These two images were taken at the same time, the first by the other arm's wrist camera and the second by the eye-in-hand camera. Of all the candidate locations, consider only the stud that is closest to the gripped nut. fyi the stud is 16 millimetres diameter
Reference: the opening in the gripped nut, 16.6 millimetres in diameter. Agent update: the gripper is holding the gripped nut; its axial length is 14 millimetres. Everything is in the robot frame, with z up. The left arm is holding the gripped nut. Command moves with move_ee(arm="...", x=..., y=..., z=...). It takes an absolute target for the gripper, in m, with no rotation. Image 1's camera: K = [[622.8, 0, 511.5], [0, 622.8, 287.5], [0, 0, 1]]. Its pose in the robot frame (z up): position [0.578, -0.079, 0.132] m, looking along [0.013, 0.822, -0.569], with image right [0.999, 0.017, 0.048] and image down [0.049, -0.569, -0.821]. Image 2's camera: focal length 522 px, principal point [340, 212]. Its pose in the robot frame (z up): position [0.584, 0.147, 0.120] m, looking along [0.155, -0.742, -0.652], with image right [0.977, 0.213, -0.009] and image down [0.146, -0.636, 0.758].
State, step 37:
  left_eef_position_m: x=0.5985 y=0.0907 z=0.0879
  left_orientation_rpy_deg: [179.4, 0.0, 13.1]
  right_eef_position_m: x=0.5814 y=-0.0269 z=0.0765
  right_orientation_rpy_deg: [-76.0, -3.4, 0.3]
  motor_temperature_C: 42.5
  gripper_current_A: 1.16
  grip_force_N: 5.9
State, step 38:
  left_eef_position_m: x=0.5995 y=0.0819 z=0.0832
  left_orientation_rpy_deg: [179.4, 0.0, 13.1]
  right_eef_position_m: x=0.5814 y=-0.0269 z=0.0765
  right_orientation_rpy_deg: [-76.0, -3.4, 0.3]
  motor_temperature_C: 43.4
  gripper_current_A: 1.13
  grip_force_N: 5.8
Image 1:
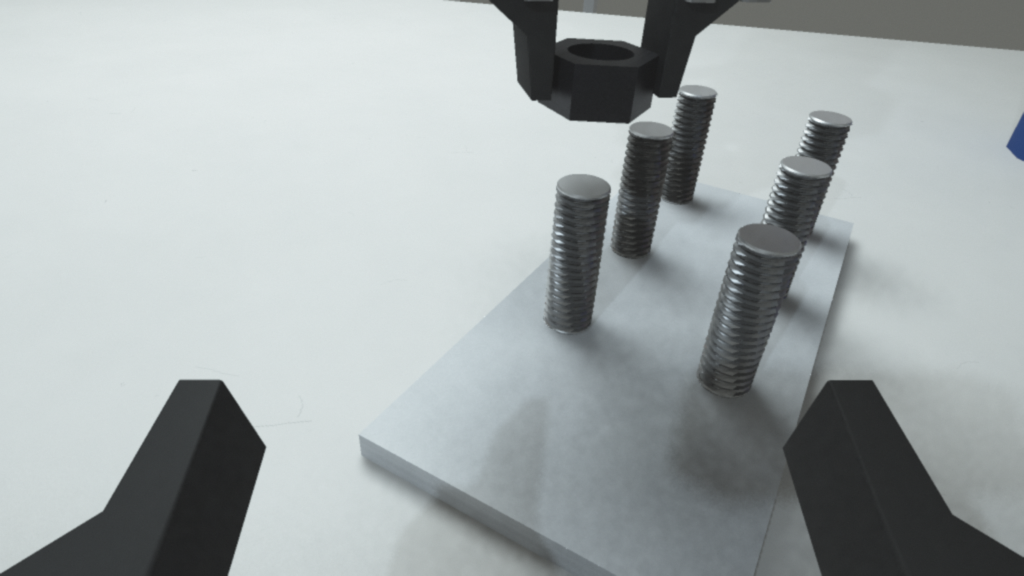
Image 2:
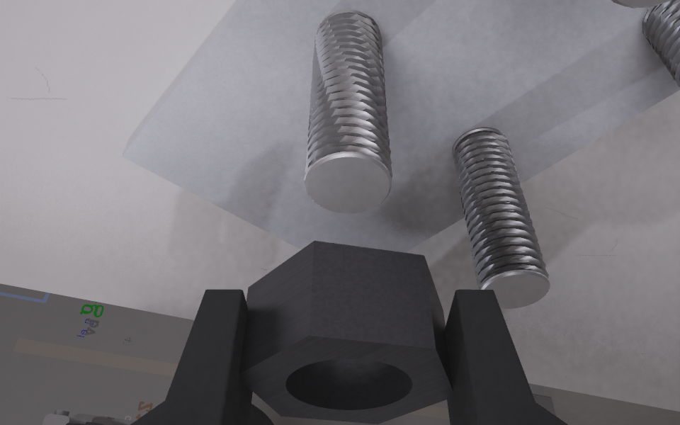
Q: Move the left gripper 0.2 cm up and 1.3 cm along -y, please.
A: move_ee(arm="left", x=0.5995, y=0.0689, z=0.0852)

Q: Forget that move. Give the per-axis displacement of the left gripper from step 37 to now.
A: x=0.0010 y=-0.0088 z=-0.0047

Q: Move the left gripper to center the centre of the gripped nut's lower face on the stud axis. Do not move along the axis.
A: move_ee(arm="left", x=0.5995, y=0.0820, z=0.0832)
